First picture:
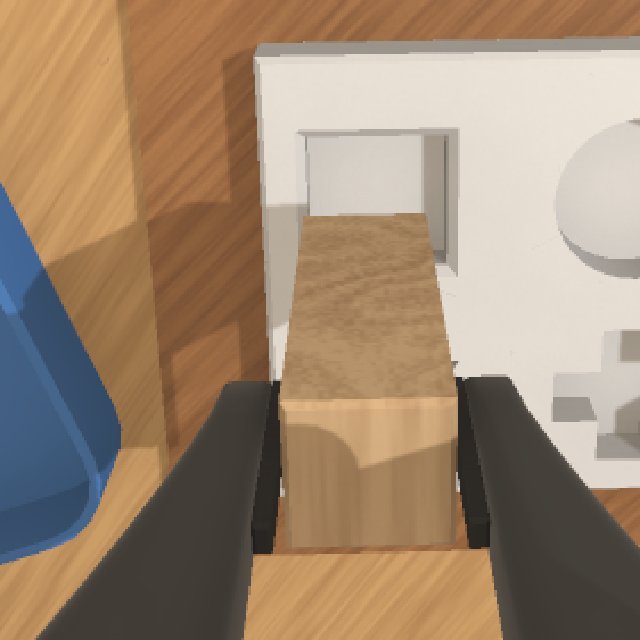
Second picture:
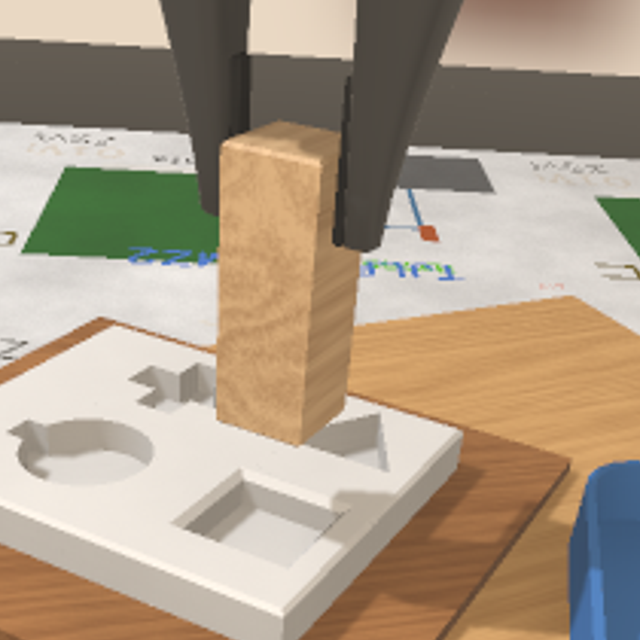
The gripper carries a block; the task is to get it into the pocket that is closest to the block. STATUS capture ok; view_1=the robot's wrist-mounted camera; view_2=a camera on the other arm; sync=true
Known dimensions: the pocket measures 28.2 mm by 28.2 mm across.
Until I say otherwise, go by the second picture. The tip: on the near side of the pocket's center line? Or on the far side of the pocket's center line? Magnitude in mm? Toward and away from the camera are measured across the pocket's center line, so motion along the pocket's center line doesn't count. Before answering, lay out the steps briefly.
The second picture: tip at [280, 417], pocket at [263, 514]
The first picture: tip at [365, 267], pocket at [377, 205]
Let g be the gap along the axis, d the offset away from the second picture's camera, and s the offset to the right in the second picture
s ≈ 2.8 mm
In the second picture it looks 21.4 mm out along the axis: 0.85 g + 0.53 d = 21.4
In the first picture it looks 10.7 mm out along the axis: 0.39 g + 0.82 d + 0.41 s = 10.7
Solving: g = 25.5 mm, d = -0.5 mm
Final answer: Near side, 0.5 mm
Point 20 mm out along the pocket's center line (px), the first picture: [380, 248]
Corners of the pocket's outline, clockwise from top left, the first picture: [304, 140], [448, 137], [447, 268], [309, 271]
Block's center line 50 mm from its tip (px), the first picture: [369, 448]
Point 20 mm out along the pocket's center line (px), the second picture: [267, 438]
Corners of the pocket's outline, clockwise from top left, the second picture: [181, 522], [243, 472], [342, 506], [285, 561]
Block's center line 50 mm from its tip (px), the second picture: [296, 172]
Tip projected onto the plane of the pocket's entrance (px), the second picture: [274, 516]
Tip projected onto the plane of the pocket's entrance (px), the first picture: [364, 210]
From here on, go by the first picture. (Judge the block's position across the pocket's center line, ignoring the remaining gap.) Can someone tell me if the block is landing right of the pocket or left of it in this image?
It's landing left of it.
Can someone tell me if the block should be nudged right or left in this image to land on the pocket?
It should be nudged right.
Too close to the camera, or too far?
Too far.
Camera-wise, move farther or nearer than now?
Nearer
